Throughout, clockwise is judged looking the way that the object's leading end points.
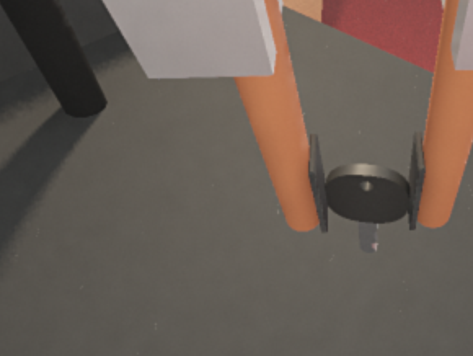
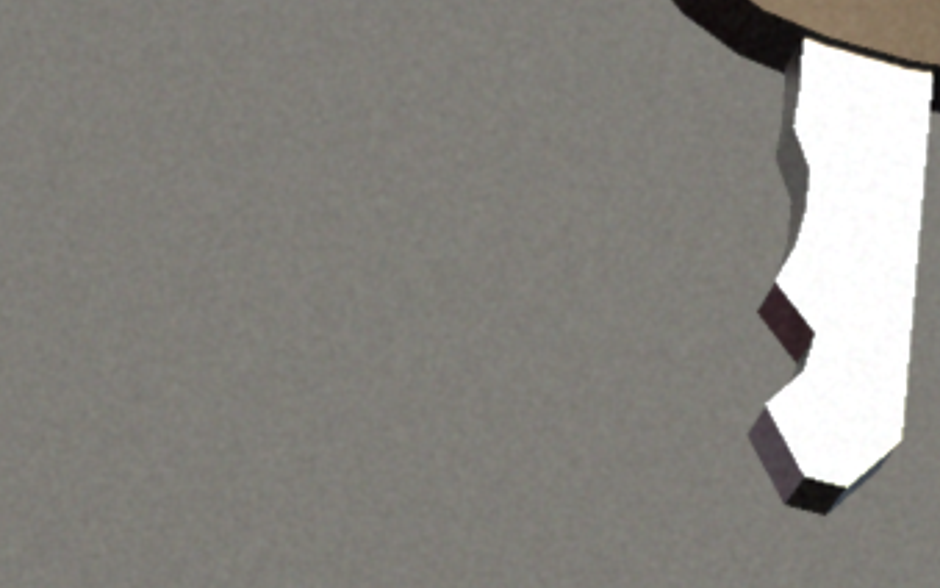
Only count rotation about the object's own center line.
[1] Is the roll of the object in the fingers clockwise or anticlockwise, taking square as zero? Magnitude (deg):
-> 9 degrees clockwise
